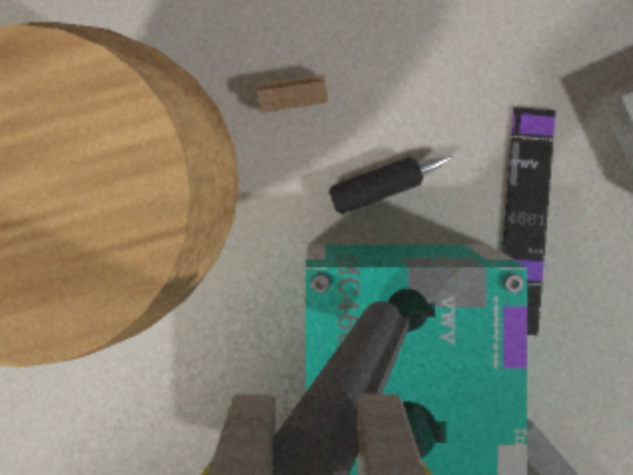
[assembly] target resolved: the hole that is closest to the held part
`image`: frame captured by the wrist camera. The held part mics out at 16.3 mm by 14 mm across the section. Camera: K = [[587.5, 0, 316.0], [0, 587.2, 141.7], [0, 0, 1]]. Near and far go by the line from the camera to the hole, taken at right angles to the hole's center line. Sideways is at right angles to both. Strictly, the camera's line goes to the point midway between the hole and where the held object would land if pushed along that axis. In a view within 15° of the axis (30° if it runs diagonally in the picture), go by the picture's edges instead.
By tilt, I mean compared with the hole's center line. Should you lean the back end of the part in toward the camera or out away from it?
away
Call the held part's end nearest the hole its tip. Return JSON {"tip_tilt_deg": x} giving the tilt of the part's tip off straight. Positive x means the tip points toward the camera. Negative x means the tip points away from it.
{"tip_tilt_deg": -7}
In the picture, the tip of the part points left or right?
right
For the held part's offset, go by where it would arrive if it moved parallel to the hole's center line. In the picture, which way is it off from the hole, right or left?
left
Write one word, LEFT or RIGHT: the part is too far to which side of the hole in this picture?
LEFT
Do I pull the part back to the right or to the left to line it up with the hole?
right
